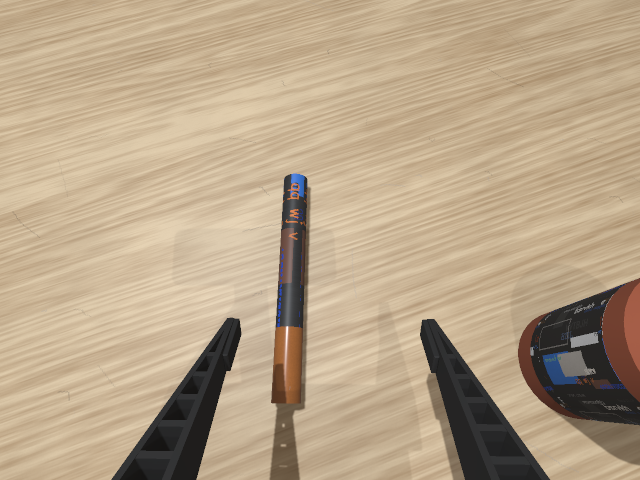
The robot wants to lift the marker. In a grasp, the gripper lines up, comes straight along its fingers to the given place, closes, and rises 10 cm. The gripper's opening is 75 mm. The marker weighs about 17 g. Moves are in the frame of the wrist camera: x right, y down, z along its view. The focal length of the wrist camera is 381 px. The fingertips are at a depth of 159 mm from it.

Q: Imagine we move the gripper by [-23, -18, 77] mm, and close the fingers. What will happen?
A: It's held firmly, and lifts cleanly.
